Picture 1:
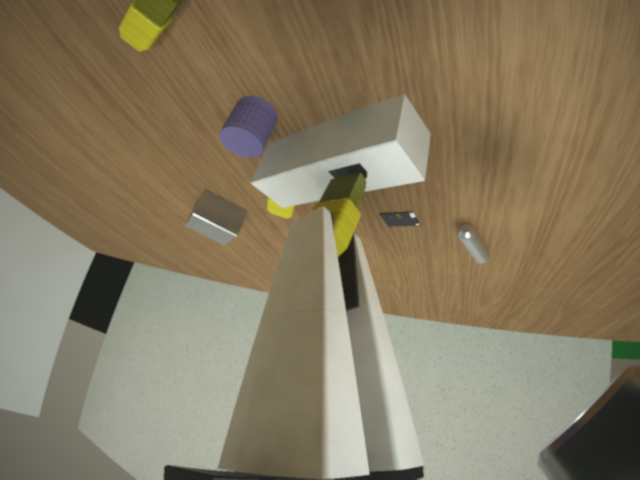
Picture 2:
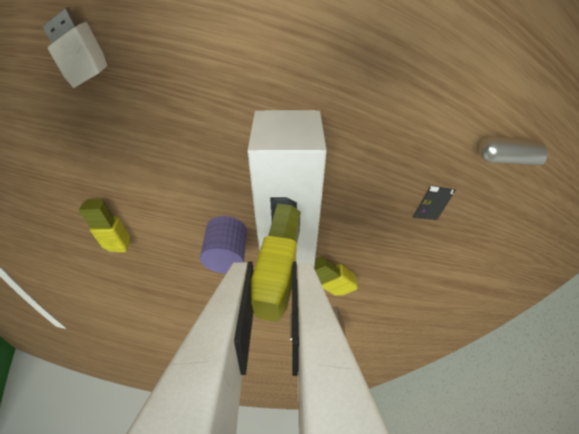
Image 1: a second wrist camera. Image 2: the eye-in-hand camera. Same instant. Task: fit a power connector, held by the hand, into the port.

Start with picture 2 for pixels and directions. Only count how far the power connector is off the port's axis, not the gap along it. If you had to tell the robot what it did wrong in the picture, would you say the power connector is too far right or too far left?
I'd say it's too far right.
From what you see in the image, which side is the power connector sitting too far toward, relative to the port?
The right
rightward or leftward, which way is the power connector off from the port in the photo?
rightward
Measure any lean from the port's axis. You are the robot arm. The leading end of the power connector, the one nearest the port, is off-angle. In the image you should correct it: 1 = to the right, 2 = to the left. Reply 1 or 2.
2
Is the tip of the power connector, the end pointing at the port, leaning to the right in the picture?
Yes
